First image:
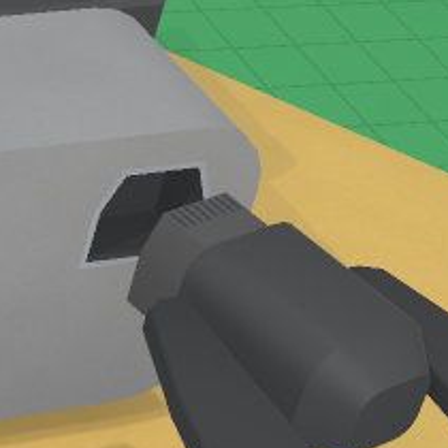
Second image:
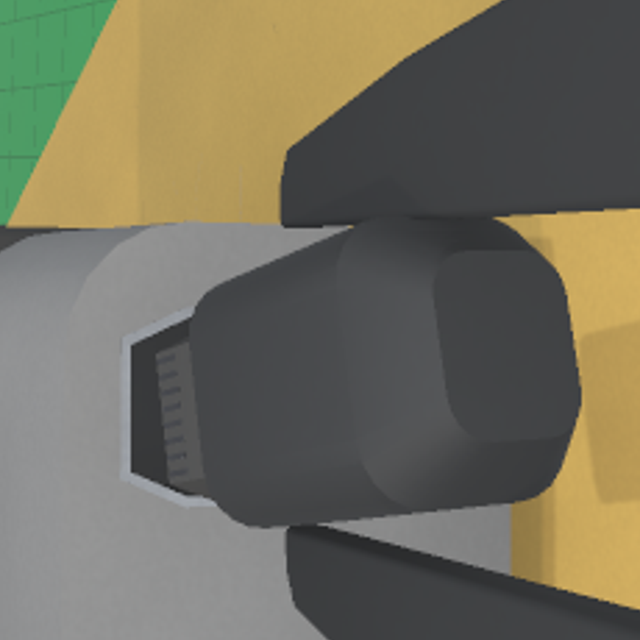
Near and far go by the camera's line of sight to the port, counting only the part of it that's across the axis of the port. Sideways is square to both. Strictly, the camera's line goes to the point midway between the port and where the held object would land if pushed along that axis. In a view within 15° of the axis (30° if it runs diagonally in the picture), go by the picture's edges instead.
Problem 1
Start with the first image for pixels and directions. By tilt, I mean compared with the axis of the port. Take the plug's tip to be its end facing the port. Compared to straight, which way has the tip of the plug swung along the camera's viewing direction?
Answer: Toward the camera
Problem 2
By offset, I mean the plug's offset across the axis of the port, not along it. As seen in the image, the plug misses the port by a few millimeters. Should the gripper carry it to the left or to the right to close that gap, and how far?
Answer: To the left, 0.7 mm
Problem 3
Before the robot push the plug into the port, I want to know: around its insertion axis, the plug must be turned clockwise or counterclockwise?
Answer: Clockwise
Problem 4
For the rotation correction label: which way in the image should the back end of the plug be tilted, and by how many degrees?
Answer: Left, 8°
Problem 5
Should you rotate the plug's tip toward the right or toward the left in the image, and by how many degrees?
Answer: Toward the right, 8°
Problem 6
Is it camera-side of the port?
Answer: Yes.
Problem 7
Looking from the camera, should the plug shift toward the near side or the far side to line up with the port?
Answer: Far side
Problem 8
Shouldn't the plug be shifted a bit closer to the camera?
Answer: No
